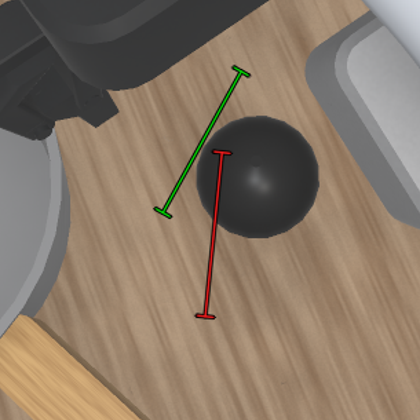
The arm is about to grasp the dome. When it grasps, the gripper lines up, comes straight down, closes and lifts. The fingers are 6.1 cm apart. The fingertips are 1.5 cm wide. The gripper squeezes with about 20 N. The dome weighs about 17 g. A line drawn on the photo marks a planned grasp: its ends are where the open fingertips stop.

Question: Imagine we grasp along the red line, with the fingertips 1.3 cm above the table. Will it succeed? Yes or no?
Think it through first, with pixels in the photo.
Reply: Open fingertips: [205, 316] and [222, 152]
Way in: a finger hits the dome at [240, 146].
Answer: No
